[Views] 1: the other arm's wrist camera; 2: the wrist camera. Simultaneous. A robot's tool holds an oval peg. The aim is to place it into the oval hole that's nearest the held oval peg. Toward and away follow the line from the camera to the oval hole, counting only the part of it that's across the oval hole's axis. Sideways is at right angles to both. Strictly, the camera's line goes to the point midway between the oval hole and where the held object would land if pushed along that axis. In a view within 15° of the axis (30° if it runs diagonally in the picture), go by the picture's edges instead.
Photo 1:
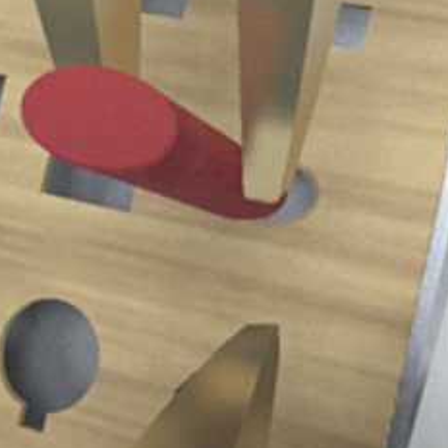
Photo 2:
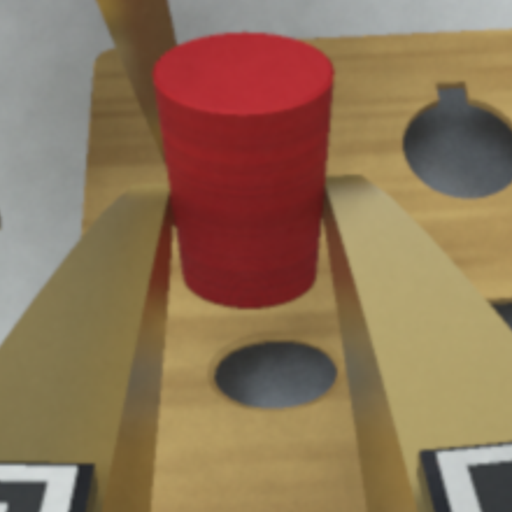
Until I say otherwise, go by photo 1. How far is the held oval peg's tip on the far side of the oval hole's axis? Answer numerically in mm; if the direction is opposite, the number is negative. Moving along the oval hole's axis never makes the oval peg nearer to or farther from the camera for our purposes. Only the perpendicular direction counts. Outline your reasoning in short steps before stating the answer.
Photo 1: leading end at (233, 184), oval hole at (265, 188)
Photo 2: leading end at (249, 275), oval hole at (275, 370)
Let g be the gap along the axis, d the offset away from photo 1's camera, and s the offset downward in photo 1
s ≈ 1.7 mm
In photo 1 it looks 4.7 mm out along the axis: 0.31 g + 0.95 d - 0.02 s = 4.7
In photo 2 it looks 13.0 mm out along the axis: 0.39 g - 0.15 d + 0.91 s = 13.0
Solving: g = 27.8 mm, d = -4.1 mm
Final answer: -4.1

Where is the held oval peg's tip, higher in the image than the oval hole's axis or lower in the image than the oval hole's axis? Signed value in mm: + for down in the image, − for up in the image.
1.7

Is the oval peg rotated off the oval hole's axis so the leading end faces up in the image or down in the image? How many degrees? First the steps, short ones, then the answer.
Leading end at (233, 184)
30 mm back along its center line: (151, 144)
If it were straight, that would be at (152, 149)
The difference has a component of 3.5 px up in the image
At about 8.44 px/mm, that's 3.5 / 8.44 = 0.4 mm
Its tail end leans asin(0.4 / 30) = 1° that way, so its leading end points down in the image
Final answer: down, 1 deg

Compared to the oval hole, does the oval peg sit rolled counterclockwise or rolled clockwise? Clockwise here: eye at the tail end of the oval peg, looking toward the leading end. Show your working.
Across its leading end, its midline runs from (223, 217) to (242, 152)
Matched to the oval hole, that would run from (225, 217) to (241, 151)
So it's rolled about 3° clockwise
Final answer: clockwise

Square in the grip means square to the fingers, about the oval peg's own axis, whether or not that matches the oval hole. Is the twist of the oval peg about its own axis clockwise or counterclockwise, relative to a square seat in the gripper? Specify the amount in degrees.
clockwise, 3 deg

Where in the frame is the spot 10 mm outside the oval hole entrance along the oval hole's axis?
(249, 180)

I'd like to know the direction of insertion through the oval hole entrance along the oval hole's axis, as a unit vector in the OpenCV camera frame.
[0.23, 0.09, 0.97]

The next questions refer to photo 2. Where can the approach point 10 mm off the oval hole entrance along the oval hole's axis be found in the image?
(276, 345)

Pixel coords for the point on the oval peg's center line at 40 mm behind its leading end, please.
(244, 93)

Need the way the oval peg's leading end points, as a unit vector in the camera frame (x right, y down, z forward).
[0.08, 0.64, 0.77]

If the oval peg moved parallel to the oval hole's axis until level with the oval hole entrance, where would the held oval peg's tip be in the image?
(252, 357)

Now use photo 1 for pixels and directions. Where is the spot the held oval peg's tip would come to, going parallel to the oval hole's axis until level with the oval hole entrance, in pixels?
(279, 205)
